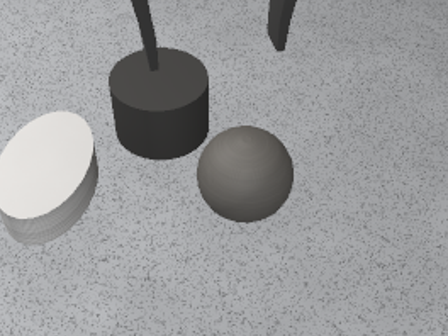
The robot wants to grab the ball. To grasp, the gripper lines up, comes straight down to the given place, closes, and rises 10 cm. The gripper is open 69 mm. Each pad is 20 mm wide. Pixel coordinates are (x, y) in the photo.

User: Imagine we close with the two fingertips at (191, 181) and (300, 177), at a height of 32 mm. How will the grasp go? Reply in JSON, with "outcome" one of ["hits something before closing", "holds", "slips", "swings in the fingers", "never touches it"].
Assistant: {"outcome": "holds"}
